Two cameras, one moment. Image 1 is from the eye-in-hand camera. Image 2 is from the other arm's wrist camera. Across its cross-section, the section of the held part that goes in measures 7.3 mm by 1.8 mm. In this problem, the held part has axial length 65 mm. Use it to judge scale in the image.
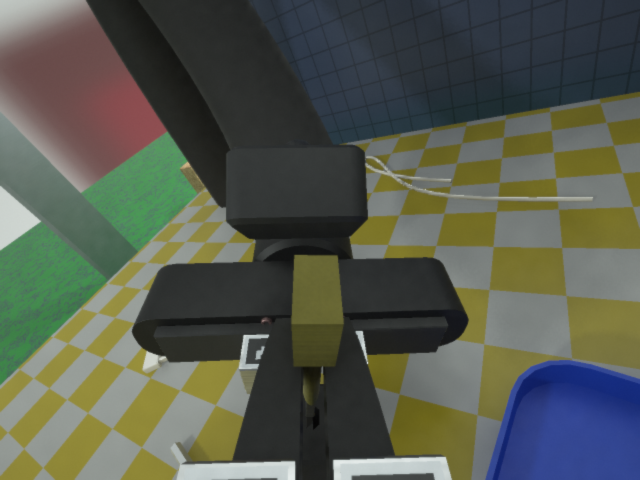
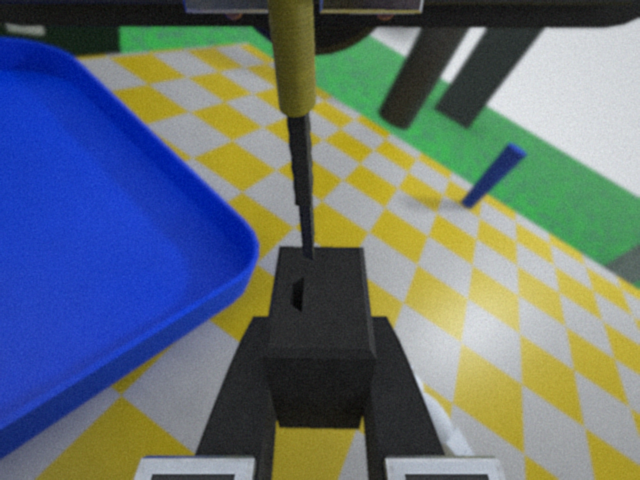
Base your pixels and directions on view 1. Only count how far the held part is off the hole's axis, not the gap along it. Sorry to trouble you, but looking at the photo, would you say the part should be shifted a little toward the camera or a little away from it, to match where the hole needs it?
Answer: away

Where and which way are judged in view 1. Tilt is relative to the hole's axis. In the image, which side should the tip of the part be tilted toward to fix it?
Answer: Right

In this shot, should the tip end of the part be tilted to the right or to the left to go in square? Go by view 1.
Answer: It should be tilted to the right.

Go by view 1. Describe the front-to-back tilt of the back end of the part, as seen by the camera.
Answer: Leaning toward the camera

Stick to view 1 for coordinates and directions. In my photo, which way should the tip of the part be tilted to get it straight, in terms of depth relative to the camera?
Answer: Toward the camera

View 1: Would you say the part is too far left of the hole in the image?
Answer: Yes
